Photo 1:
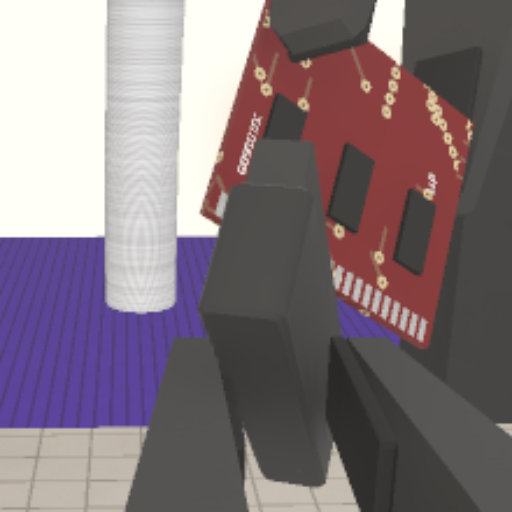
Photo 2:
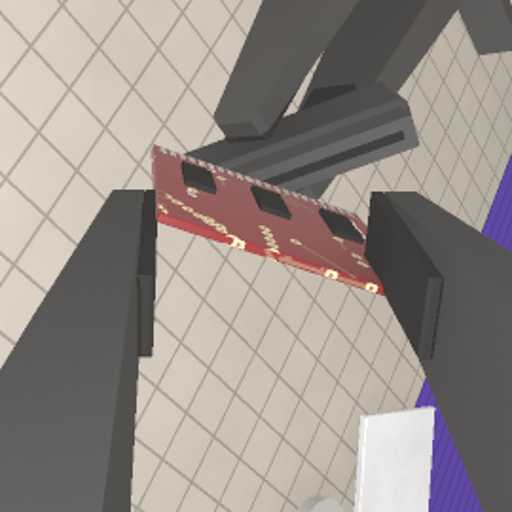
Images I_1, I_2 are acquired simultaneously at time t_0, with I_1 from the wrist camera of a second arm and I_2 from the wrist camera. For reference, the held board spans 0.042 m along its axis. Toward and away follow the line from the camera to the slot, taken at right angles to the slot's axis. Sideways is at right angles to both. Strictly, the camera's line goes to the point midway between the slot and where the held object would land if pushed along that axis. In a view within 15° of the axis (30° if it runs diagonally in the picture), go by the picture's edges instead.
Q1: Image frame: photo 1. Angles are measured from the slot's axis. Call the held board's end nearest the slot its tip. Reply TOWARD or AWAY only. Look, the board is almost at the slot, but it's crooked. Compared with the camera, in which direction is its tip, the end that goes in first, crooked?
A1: AWAY
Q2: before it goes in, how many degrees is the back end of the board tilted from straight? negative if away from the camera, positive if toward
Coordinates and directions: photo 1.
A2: +4°
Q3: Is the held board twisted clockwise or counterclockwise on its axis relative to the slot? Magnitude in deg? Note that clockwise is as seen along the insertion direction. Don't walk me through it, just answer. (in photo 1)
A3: clockwise, 41°
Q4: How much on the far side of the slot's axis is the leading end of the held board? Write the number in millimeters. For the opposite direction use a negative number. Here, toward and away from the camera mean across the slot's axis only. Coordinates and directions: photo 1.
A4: +8
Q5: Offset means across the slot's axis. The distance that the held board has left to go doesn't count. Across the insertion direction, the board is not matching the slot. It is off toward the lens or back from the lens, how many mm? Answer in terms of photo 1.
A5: Back from the lens, 8 mm.
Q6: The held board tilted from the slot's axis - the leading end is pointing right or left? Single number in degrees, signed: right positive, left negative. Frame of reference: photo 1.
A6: -2
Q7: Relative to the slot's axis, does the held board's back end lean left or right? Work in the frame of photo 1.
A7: right
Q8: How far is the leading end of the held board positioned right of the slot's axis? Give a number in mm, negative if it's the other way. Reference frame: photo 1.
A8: +3
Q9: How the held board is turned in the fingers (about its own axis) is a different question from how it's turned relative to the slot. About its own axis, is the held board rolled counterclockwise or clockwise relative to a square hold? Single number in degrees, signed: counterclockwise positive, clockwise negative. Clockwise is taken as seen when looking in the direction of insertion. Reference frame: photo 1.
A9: -19
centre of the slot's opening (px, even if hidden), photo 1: (305, 256)
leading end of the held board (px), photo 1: (321, 285)
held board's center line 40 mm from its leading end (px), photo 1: (376, 64)
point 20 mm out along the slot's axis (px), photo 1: (331, 140)
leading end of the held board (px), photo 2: (255, 182)
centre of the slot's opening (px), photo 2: (296, 173)
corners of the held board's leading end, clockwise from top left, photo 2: (154, 144), (354, 212), (351, 219), (152, 151)
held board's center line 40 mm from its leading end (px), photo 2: (291, 256)
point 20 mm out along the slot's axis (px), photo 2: (313, 210)
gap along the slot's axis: 1 mm
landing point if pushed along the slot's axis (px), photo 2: (254, 182)
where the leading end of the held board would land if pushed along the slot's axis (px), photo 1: (320, 288)
